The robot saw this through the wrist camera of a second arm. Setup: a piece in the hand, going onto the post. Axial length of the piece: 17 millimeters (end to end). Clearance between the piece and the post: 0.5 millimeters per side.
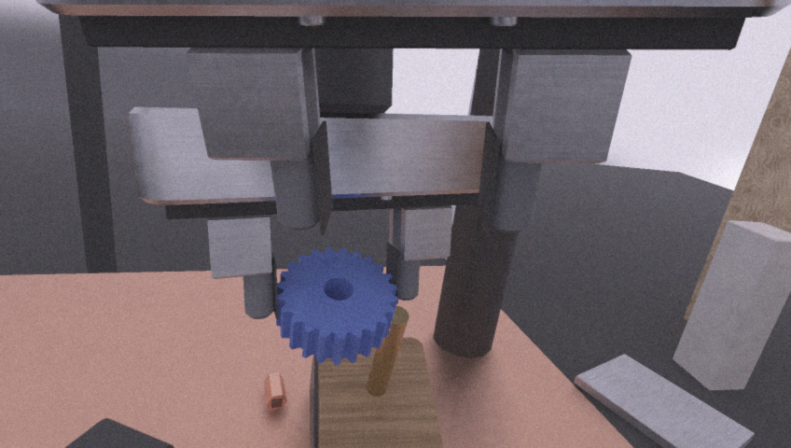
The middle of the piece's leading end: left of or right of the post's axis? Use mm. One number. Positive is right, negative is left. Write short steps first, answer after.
Leading end at [334, 314], post at [397, 314]
Gap along the axis ≈ 8.6 mm
Pushed straight on, it lands at [332, 327]
Its miss has a component of 60.2 px left
Scale that way ≈ 2.17 px/mm
Offset = 60.2 / 2.17 = 27.7 mm
Answer: -27.7
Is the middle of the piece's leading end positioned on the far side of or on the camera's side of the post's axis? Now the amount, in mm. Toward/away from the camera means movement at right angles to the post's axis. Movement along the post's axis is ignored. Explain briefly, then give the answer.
Leading end at [334, 314], post at [397, 314]
Gap along the axis ≈ 8.6 mm
Pushed straight on, it lands at [332, 327]
Its miss has a component of 25.6 px towards the camera
Scale that way ≈ 1.73 px/mm
Offset = 25.6 / 1.73 = 14.8 mm
Answer: 14.8 mm to the camera's side
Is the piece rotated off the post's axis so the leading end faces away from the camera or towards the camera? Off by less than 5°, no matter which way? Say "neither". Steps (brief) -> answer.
Leading end at [334, 314]
10 mm back along its center line: [336, 299]
If it were straight, that would be at [336, 299]
The difference has a component of 0.0 px away from the camera
At about 1.83 px/mm, that's 0.0 / 1.83 = 0.0 mm
Its back end leans asin(0.0 / 10) = 0° that way
Answer: neither
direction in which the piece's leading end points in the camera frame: [-0.18, 0.76, 0.62]
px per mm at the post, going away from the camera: 1.6
